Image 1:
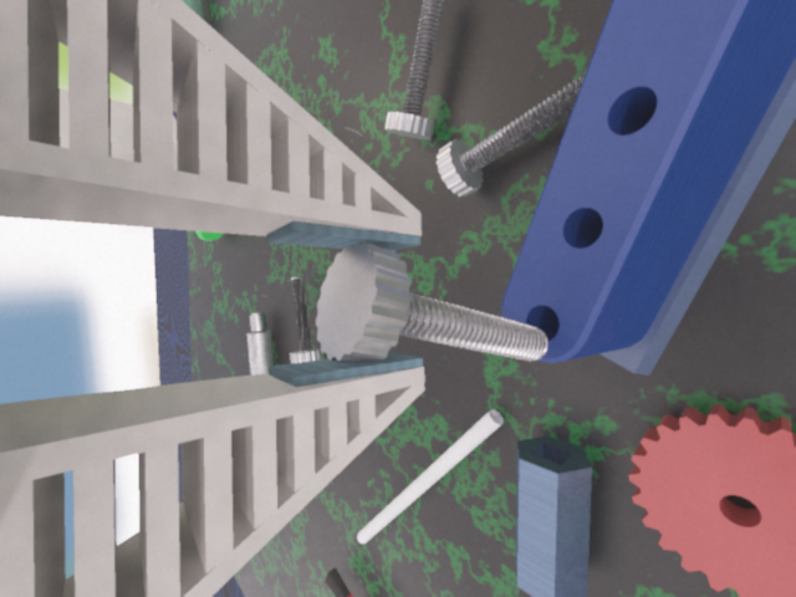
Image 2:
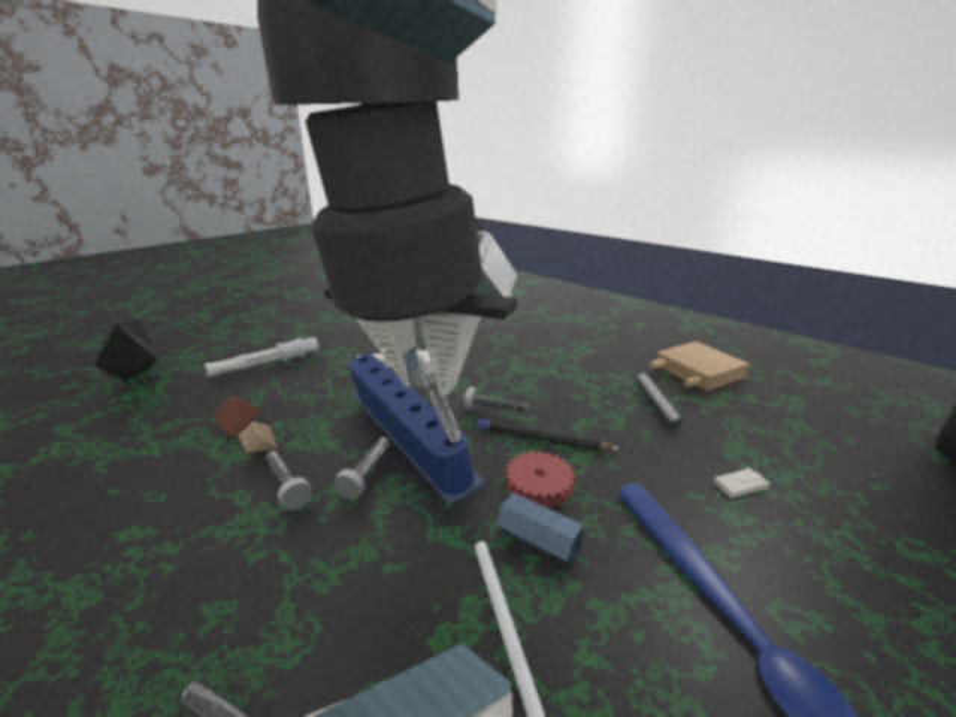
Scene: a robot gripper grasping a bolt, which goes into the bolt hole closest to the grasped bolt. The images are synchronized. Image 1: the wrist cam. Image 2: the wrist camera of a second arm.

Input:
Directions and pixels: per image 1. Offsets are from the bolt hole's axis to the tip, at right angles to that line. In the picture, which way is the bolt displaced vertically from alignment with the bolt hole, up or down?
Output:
Down
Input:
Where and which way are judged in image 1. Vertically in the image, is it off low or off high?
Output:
Low
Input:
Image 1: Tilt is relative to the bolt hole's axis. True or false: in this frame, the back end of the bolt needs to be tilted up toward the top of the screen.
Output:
False
